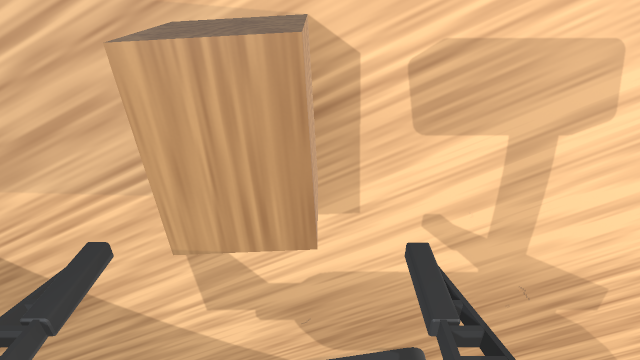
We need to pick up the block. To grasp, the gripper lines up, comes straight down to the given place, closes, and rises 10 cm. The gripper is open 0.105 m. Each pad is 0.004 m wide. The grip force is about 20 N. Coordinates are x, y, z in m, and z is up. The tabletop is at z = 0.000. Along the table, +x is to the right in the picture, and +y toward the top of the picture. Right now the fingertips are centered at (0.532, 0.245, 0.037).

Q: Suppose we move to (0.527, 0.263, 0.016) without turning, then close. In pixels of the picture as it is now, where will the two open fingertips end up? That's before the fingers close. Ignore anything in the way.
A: (113, 176) and (385, 176)

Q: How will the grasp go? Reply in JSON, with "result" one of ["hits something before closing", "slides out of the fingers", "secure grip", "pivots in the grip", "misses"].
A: {"result": "secure grip"}

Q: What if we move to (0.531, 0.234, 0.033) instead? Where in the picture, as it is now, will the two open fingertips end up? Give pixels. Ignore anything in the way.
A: (124, 262) and (397, 262)

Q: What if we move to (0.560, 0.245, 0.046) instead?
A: (182, 267) and (494, 267)

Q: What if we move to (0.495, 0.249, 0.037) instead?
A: (4, 239) and (302, 240)
